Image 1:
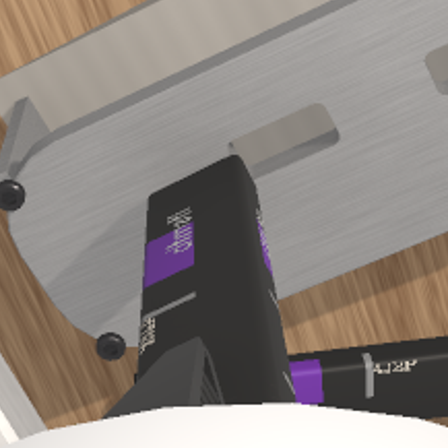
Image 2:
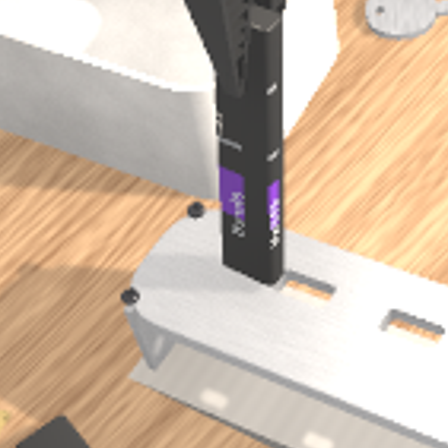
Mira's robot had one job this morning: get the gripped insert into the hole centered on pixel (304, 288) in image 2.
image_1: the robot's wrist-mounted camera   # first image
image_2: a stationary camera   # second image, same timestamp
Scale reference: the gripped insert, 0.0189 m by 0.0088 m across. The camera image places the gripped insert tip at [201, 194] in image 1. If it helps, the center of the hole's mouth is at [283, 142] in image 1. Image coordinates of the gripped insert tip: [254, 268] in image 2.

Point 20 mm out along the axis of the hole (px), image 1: [289, 197]
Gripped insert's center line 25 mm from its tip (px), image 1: [204, 243]
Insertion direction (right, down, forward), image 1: [0.03, -0.51, 0.86]
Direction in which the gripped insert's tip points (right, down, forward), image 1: [0.00, -0.34, 0.94]
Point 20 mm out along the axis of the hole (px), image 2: [292, 248]
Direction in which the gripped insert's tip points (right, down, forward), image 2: [0.03, 0.74, 0.68]
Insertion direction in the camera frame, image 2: [0.21, 0.67, 0.71]
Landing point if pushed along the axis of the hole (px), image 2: [255, 274]
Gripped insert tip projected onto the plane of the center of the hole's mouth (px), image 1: [202, 185]
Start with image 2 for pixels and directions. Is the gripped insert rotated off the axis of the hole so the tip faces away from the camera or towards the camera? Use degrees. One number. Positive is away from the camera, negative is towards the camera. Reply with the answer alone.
-2
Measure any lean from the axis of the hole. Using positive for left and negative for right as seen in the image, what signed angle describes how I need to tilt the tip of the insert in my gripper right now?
-11°
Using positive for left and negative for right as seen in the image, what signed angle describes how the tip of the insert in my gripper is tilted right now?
11°
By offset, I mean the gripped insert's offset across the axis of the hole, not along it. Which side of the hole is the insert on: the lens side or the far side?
the far side
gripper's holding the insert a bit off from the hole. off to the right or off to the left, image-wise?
to the left
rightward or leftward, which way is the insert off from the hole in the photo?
leftward
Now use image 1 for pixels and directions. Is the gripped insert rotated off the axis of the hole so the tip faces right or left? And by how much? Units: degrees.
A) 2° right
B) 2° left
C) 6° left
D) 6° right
B
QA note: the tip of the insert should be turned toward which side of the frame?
Right
